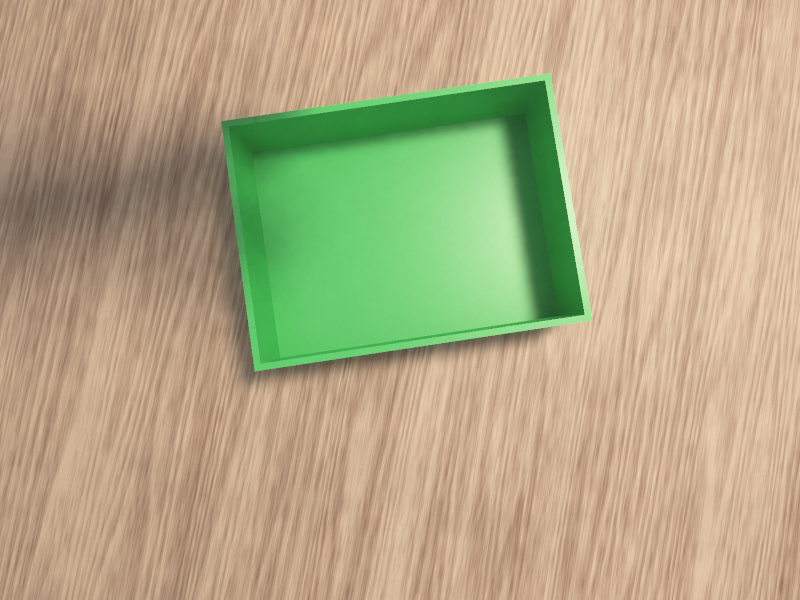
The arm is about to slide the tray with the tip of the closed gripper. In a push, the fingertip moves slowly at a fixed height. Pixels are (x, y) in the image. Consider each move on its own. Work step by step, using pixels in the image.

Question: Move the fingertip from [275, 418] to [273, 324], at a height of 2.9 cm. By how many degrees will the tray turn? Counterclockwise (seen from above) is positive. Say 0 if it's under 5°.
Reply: Center of mass: [404, 230]
Looking along the push, its line passes 8.5 cm left of the center of mass.
Pushing on the left turns it clockwise.
Answer: -13

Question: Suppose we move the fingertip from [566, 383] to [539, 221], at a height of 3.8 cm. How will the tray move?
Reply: Center of mass: [404, 230]
Looking along the push, its line passes 8.3 cm right of the center of mass.
Pushing on the right turns it counterclockwise.
Answer: It slides, and turns counterclockwise by about 25° (seen from above).

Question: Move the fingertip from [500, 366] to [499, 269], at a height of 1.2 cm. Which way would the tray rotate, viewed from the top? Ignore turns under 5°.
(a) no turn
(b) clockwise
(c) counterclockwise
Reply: Center of mass: [404, 230]
Looking along the push, its line passes 6.4 cm right of the center of mass.
Pushing on the right turns it counterclockwise.
Answer: c
